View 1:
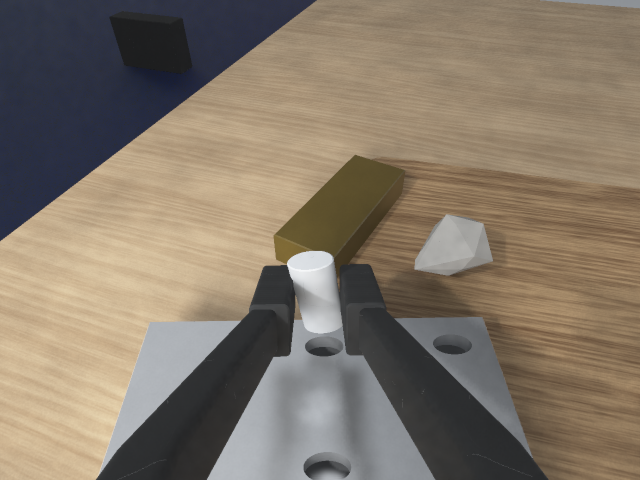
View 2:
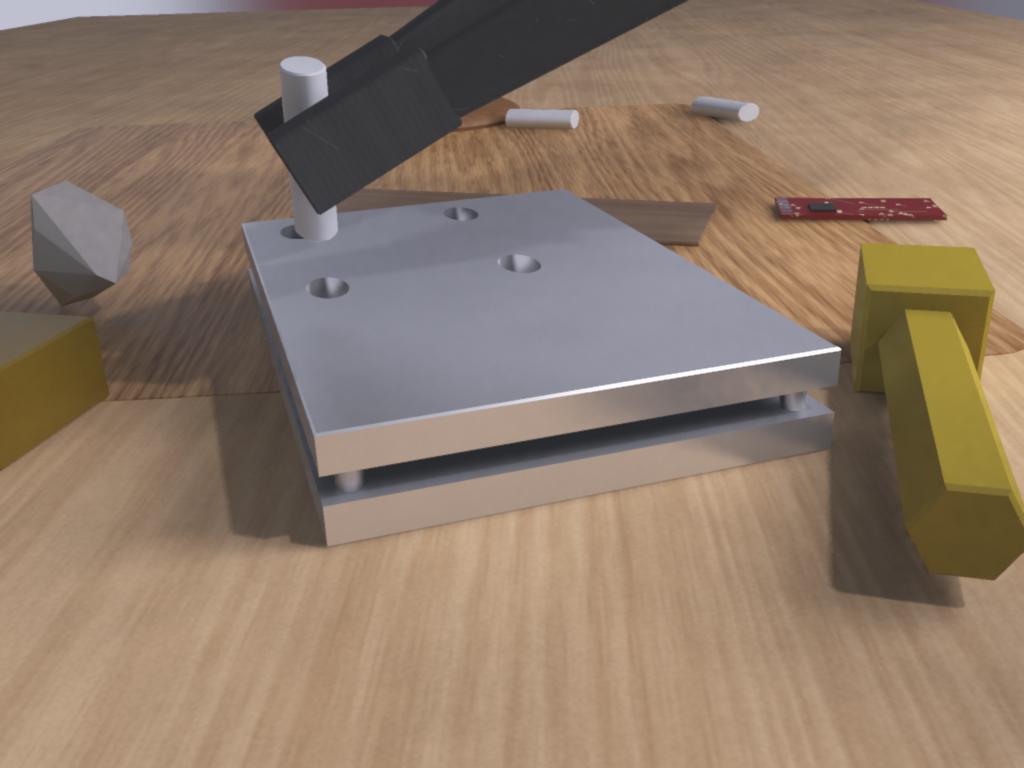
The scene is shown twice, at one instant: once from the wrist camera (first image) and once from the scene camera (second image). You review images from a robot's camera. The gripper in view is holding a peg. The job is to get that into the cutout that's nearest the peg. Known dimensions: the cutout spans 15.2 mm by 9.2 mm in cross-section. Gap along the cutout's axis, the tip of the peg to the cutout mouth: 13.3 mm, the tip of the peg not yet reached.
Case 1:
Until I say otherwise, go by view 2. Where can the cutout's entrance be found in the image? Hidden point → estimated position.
(327, 287)
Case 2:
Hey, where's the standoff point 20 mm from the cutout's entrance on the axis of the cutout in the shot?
(318, 197)
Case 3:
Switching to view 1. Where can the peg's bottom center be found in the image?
(324, 323)
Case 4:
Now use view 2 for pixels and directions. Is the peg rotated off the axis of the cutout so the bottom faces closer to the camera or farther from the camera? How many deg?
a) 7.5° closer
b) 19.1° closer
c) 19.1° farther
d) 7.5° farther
d
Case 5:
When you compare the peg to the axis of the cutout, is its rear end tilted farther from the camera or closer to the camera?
Closer
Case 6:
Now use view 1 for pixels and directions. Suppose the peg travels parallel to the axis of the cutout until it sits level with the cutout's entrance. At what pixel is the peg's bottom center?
(324, 343)
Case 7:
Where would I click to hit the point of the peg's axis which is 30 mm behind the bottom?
(312, 269)
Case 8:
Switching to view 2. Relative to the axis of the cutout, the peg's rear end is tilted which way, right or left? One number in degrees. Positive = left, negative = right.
-1.3
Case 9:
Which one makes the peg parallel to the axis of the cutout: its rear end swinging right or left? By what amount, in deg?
Left, 1.3°
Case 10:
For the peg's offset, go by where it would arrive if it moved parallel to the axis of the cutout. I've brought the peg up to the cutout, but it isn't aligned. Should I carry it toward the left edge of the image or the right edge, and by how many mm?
The right edge, 1.1 mm
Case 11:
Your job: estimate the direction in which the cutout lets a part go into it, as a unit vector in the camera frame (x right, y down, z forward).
[0.03, 0.92, 0.40]
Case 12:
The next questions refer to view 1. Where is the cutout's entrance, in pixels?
(324, 346)
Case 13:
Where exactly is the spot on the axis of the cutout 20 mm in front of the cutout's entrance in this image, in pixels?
(324, 315)
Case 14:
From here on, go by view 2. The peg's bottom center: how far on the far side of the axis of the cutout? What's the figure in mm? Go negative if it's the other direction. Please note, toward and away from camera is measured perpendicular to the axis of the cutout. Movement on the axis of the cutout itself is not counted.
-0.1
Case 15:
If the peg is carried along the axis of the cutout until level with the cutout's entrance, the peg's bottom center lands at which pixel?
(322, 288)
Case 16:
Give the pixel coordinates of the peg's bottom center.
(316, 228)
